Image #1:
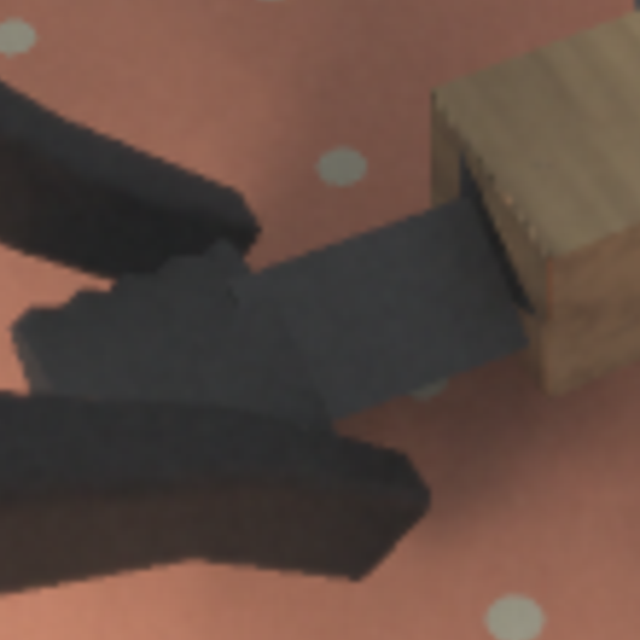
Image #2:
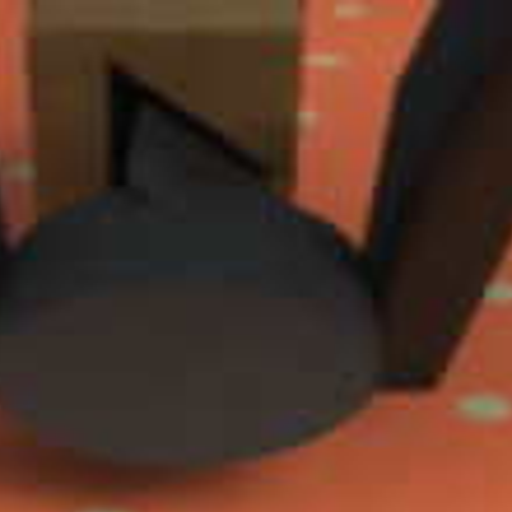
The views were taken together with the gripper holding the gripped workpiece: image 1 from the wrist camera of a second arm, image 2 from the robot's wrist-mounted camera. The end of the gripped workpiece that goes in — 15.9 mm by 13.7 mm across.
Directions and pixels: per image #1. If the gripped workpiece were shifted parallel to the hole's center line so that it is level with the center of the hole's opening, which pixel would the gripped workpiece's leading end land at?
(498, 276)
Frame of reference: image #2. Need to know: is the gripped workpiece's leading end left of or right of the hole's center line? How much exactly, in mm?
Right, 2.6 mm
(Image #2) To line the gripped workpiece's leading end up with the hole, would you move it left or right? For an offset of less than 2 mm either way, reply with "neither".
Left
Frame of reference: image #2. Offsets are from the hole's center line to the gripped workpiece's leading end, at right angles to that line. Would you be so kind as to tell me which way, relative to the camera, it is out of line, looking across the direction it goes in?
Away from the camera
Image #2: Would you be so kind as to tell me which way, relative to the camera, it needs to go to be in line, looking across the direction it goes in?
Toward the camera
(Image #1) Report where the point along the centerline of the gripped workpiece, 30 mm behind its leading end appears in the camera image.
(203, 385)
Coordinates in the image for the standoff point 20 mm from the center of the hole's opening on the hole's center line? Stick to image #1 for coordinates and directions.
(301, 321)
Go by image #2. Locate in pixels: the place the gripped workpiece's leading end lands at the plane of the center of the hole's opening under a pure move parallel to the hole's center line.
(192, 196)
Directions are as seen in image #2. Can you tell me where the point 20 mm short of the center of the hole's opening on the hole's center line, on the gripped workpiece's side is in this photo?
(162, 248)
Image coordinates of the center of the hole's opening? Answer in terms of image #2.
(164, 173)
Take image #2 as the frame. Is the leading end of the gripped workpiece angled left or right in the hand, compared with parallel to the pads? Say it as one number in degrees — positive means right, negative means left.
1
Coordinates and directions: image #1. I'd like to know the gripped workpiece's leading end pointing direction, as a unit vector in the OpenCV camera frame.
[0.88, -0.32, 0.36]
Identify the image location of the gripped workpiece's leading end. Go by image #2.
(192, 199)
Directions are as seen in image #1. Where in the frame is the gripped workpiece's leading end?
(489, 280)
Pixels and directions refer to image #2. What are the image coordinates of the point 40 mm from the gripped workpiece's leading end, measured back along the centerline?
(179, 359)
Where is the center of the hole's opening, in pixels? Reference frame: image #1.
(486, 246)
